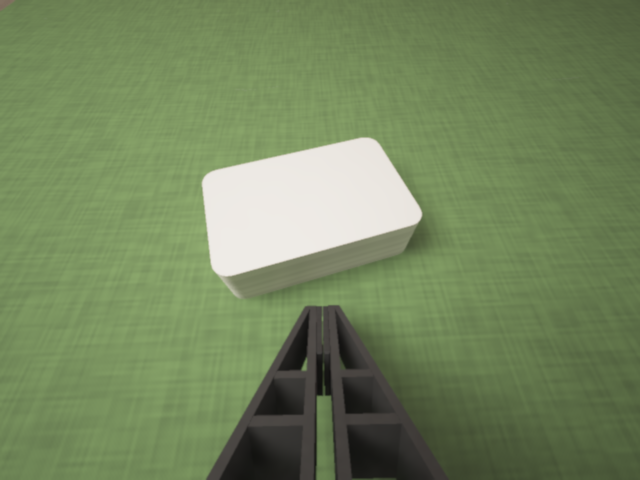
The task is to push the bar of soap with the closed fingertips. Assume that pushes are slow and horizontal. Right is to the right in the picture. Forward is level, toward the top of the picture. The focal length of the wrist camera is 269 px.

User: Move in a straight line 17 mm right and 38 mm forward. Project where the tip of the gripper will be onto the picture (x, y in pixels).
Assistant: [363, 231]

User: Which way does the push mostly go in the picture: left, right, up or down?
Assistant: up

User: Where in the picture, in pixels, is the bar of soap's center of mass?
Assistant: [308, 213]

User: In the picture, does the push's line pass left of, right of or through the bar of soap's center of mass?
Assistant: Right of it

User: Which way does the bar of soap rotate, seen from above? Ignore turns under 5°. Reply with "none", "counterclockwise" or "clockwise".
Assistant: counterclockwise
